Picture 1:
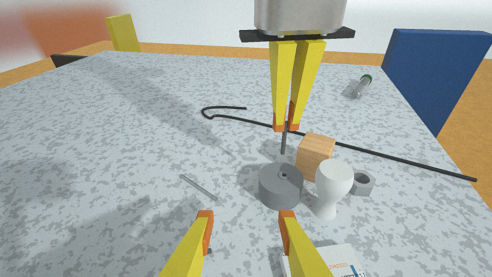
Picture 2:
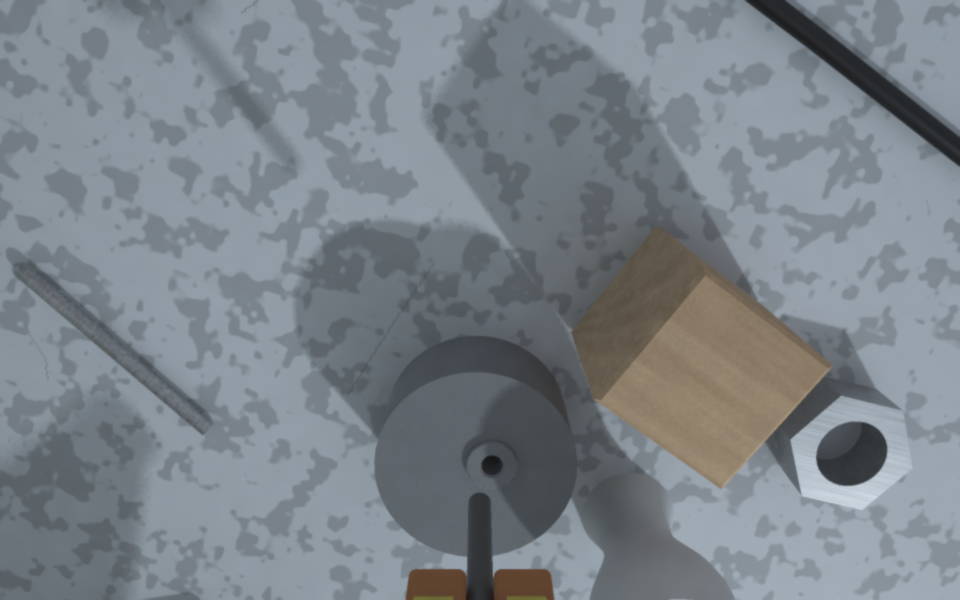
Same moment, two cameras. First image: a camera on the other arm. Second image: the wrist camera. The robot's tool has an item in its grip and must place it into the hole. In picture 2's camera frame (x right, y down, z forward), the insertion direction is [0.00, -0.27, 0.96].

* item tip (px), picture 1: [282, 153]
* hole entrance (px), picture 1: [284, 174]
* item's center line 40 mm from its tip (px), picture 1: [285, 124]
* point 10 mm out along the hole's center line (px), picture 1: [285, 168]
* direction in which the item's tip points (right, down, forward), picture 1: [0.01, 0.82, 0.57]
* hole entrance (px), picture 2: [492, 466]
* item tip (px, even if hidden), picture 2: [479, 501]
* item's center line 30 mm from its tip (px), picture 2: [479, 575]
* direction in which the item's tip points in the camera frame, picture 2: [0.00, -0.25, 0.97]
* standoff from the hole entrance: 29 mm
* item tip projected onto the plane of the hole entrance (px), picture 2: [479, 446]
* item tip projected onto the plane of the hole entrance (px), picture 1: [280, 171]

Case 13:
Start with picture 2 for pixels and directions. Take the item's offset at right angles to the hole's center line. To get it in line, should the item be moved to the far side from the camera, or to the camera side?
To the far side from the camera, 6 mm.

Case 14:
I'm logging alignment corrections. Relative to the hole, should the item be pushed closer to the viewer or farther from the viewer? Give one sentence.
It should be pushed farther from the viewer.

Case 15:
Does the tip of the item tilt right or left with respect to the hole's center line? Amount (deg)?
0°
